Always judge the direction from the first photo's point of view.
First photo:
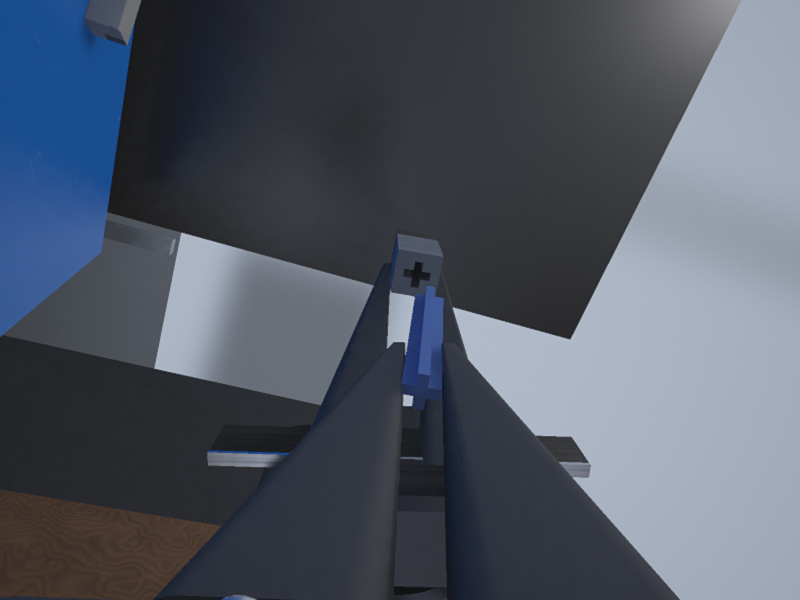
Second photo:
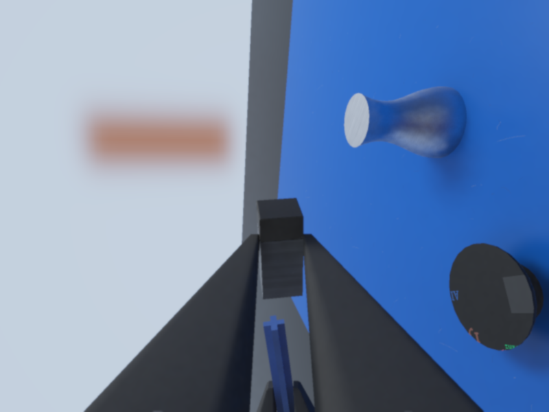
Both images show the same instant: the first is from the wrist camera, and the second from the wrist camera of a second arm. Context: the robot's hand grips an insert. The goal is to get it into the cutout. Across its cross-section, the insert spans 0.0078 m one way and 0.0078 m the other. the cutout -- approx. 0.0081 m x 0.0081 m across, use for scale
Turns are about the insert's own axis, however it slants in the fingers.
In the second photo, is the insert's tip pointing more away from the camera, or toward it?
Toward
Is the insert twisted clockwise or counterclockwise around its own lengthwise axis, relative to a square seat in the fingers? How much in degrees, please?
Clockwise, 9 degrees
